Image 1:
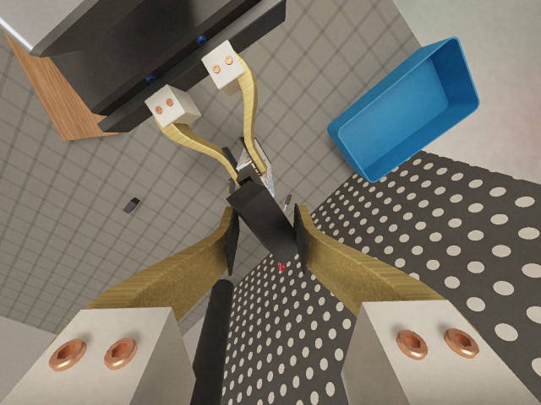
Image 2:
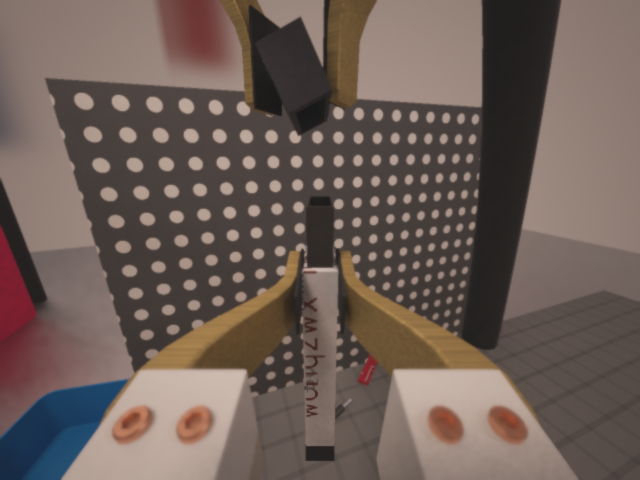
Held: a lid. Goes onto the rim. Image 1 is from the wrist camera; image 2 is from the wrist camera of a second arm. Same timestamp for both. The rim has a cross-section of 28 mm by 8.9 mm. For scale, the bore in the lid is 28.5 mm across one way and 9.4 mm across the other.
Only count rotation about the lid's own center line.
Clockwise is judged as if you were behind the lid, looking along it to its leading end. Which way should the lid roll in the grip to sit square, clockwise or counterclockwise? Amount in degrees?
Clockwise, 33 degrees
